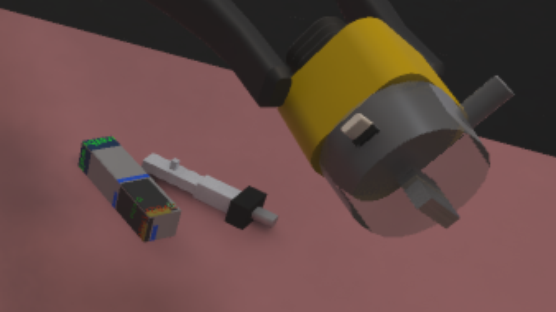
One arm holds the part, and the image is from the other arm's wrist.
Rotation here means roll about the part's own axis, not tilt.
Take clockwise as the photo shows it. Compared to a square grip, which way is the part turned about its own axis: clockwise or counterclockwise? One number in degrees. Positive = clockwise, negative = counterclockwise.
31
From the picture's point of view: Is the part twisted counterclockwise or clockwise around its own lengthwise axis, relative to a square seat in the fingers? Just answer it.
clockwise
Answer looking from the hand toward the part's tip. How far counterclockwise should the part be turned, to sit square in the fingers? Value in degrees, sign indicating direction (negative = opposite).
-31
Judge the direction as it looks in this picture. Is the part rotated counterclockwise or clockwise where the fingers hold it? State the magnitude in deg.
31° clockwise
